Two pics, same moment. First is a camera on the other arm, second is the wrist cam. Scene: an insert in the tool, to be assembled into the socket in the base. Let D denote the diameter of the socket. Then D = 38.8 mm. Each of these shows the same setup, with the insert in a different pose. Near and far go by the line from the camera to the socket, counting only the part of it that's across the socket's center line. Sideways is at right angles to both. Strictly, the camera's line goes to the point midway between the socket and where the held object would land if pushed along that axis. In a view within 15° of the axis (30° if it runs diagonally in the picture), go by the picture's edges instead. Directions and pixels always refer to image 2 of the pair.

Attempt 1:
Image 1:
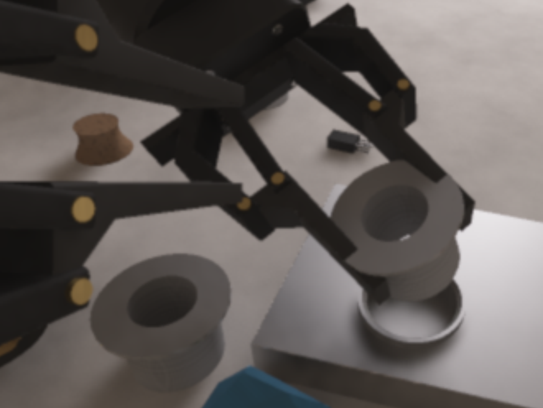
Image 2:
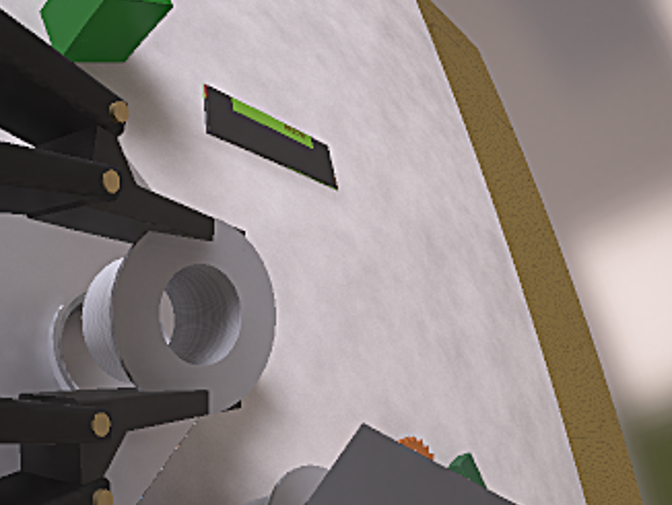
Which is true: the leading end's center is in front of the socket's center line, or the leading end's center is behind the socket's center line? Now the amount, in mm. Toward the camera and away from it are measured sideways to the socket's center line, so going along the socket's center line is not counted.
in front, 1.0 mm
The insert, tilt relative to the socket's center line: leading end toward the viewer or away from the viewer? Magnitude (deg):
away, 14 degrees
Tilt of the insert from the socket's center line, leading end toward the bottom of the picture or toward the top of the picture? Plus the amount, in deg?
up, 16 degrees
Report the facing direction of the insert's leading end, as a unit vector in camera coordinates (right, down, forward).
[-0.83, 0.00, 0.56]

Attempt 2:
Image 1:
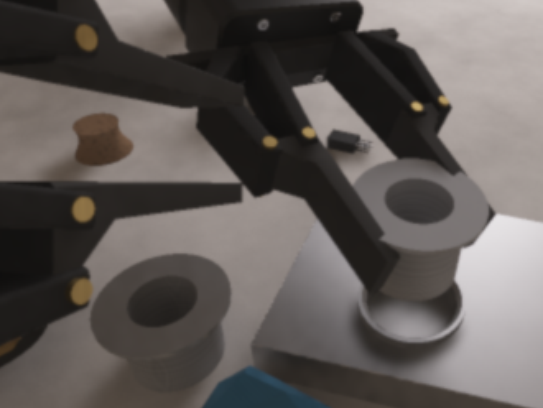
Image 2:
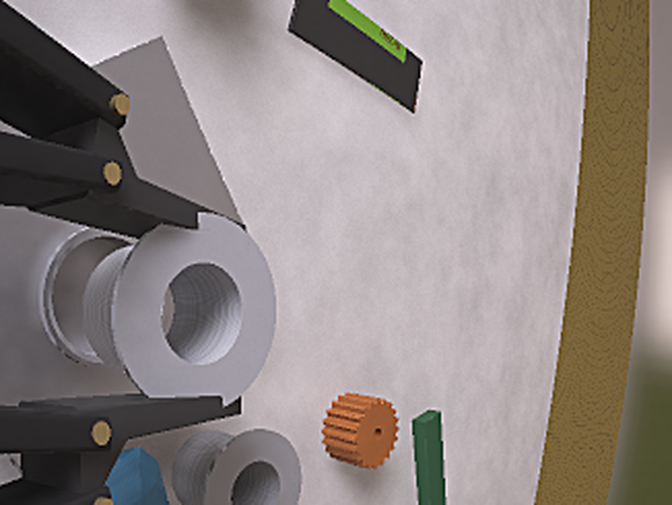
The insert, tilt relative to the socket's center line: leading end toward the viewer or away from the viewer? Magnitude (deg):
toward, 1 degree
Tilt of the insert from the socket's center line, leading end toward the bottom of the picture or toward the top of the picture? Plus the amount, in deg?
down, 1 degree
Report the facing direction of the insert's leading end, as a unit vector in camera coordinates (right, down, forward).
[-0.84, -0.08, 0.54]

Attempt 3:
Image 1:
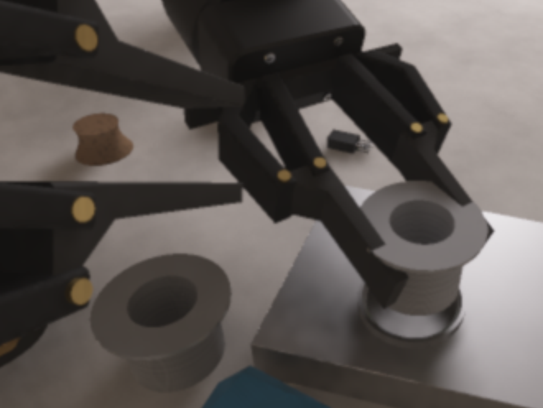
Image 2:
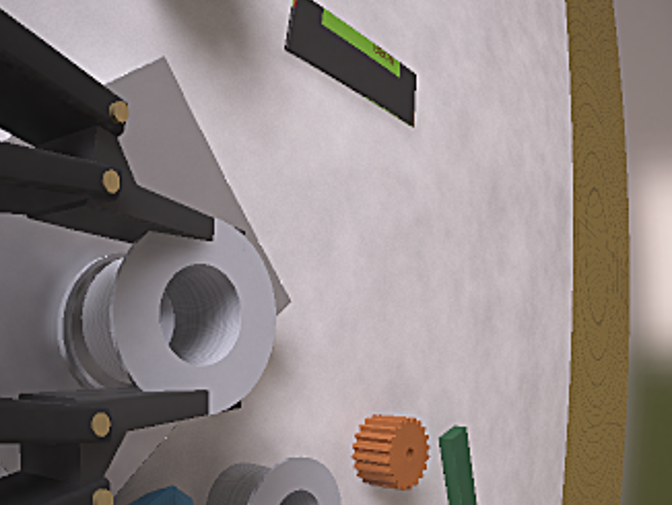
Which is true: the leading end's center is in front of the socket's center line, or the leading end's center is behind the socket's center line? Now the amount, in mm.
in front, 1.2 mm
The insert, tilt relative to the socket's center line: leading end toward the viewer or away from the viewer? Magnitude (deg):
0 degrees
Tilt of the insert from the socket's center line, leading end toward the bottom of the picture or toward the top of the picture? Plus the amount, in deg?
0 degrees
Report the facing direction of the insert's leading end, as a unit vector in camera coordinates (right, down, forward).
[-0.83, 0.00, 0.56]

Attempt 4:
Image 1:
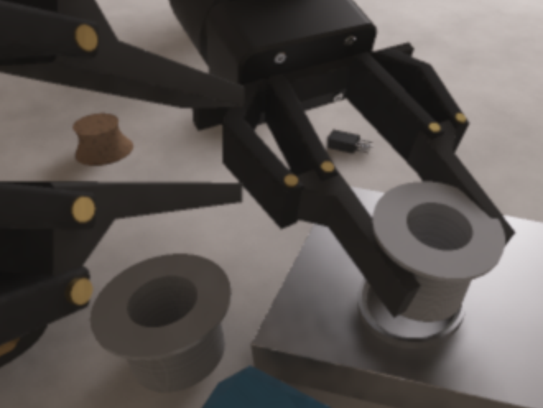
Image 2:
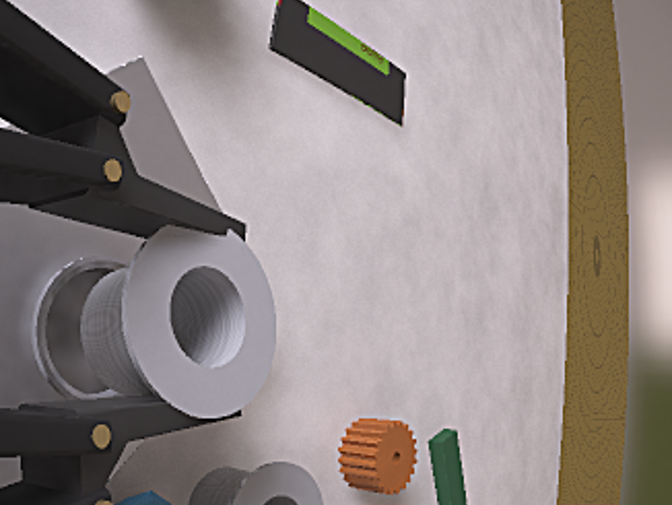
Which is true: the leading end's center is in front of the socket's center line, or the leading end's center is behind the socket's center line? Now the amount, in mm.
behind, 4.1 mm
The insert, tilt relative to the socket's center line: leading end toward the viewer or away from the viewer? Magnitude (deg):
toward, 6 degrees
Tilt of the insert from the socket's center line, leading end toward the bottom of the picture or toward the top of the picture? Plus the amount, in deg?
down, 5 degrees
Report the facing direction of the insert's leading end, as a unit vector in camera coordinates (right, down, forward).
[-0.88, 0.10, 0.47]

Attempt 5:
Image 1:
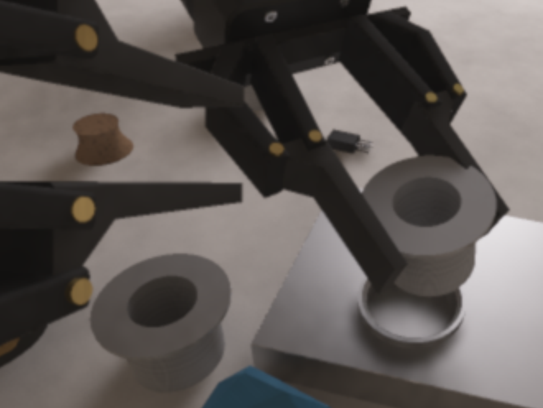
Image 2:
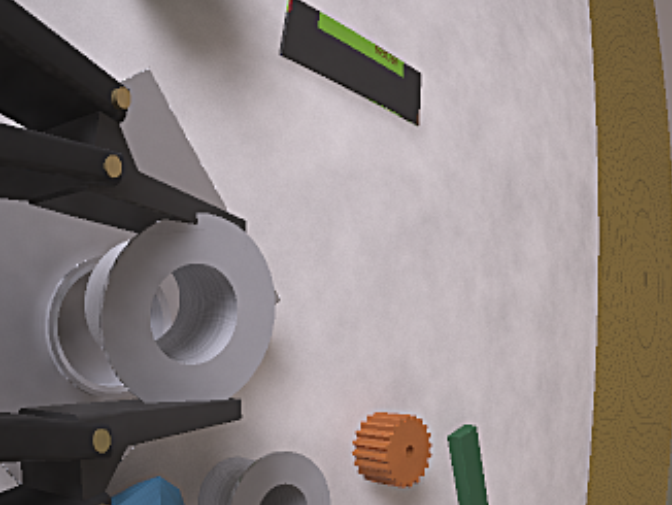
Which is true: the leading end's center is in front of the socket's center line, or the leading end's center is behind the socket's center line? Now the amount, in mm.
behind, 1.9 mm
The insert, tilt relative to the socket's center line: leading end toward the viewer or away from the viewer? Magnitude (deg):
away, 2 degrees
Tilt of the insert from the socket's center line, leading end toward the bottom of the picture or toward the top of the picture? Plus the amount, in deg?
up, 9 degrees
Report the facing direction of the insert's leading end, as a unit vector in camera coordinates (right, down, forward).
[-0.77, -0.16, 0.62]
